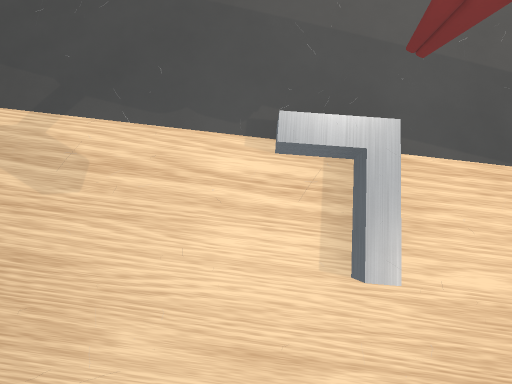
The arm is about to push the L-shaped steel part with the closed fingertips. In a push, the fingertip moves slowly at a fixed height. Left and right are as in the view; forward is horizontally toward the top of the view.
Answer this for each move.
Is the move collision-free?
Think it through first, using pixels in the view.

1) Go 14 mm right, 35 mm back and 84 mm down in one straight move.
Path of the gripper's tip: (418, 46) to (378, 164)
Height above the table: 77 mm to -7 mm
After 58 mm, a finger hits the L-shaped steel part at (387, 136).
Answer: No
